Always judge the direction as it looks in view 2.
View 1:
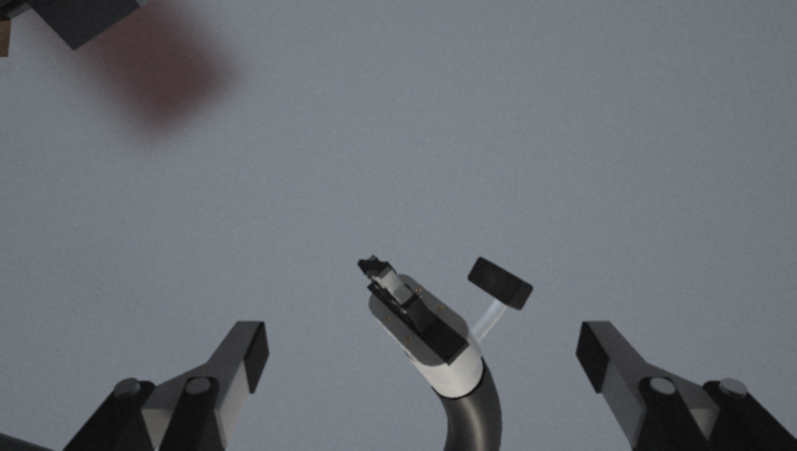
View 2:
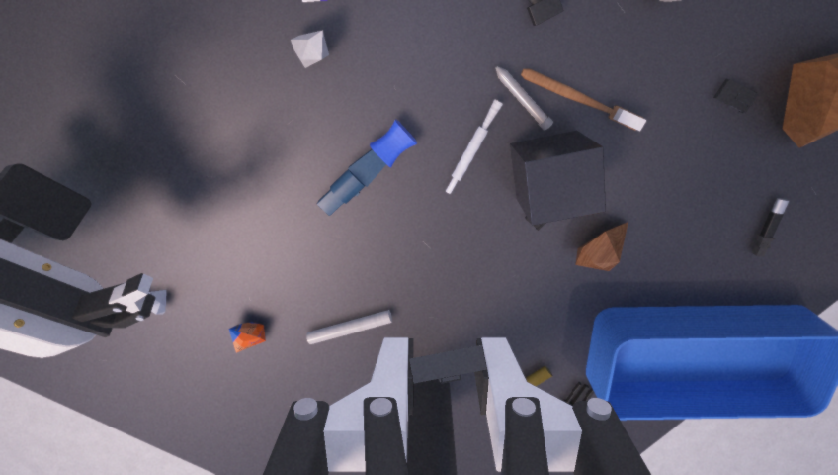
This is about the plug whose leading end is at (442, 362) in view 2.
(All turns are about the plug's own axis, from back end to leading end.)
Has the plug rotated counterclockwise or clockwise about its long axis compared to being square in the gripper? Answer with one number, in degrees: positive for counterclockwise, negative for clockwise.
10
